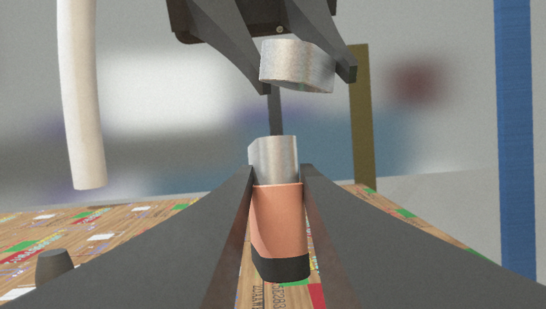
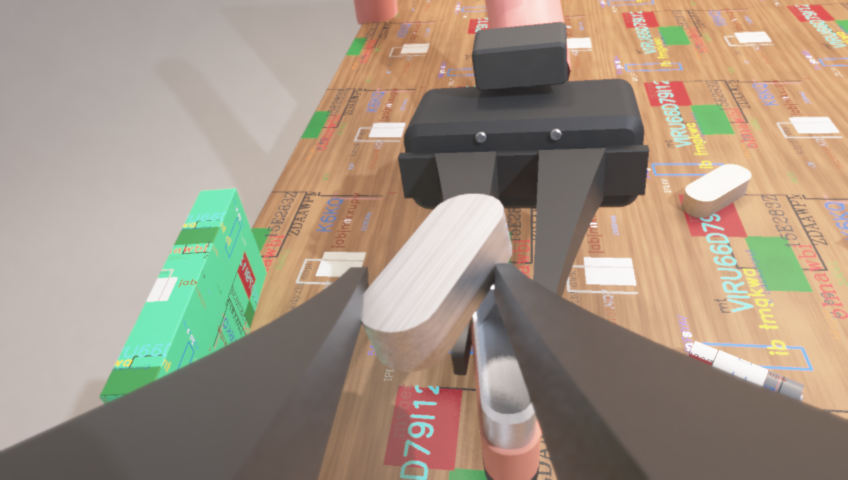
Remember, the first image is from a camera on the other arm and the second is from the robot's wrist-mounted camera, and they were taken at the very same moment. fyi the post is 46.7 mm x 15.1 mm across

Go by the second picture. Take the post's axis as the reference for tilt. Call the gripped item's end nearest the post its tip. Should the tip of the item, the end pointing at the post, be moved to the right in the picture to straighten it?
No
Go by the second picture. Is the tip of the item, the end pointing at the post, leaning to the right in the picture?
Yes
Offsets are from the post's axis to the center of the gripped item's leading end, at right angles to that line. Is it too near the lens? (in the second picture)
No
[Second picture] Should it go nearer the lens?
Yes
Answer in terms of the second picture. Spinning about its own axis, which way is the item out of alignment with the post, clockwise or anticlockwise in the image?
It's out clockwise.
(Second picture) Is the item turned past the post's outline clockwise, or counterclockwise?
clockwise
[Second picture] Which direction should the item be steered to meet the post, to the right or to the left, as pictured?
It should be steered to the right.
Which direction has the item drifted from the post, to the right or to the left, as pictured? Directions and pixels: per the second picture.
It has drifted to the left.
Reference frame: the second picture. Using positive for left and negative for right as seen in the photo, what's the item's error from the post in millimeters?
+13.5 mm
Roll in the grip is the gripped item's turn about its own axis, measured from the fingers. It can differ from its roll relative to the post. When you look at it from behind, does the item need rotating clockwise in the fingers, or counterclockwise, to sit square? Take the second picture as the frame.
counterclockwise
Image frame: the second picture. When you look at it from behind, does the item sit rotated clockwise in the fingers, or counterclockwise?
clockwise
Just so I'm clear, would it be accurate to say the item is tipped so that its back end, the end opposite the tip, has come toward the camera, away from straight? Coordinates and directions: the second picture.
No
